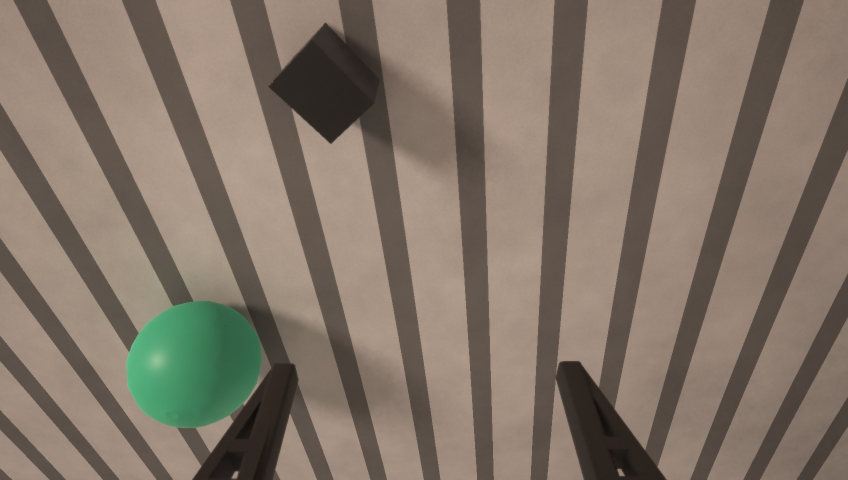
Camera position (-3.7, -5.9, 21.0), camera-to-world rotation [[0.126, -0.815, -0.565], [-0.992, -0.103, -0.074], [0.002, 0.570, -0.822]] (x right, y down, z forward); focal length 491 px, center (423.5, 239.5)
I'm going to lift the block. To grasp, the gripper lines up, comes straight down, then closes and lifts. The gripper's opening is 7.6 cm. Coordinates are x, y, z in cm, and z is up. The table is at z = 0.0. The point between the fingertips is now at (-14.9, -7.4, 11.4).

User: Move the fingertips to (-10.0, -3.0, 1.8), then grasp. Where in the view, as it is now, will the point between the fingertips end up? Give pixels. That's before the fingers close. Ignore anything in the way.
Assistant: (329, 83)

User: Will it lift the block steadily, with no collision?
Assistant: Yes.
